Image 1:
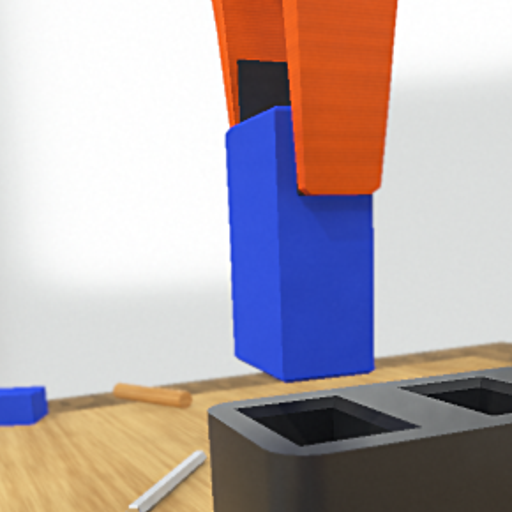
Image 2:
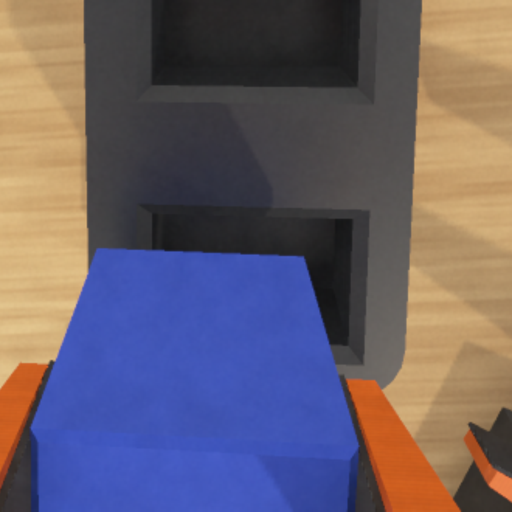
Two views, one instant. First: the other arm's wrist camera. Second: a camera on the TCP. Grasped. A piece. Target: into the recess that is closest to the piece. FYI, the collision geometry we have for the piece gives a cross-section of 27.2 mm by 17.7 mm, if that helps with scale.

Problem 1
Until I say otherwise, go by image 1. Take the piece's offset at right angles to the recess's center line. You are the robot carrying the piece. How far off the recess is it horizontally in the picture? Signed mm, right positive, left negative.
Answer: -3.6 mm
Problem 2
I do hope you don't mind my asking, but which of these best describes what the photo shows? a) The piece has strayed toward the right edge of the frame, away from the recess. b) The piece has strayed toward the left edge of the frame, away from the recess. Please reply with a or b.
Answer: b
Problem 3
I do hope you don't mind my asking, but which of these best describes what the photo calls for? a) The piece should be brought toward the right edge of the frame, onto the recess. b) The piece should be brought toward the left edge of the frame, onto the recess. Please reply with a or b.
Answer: a
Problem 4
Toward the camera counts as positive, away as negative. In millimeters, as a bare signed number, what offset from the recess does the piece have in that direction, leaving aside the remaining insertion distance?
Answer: -6.2
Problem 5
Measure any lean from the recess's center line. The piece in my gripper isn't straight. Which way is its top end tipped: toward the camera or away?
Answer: Toward the camera.
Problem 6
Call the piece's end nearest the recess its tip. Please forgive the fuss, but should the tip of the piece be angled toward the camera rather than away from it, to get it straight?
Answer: Yes
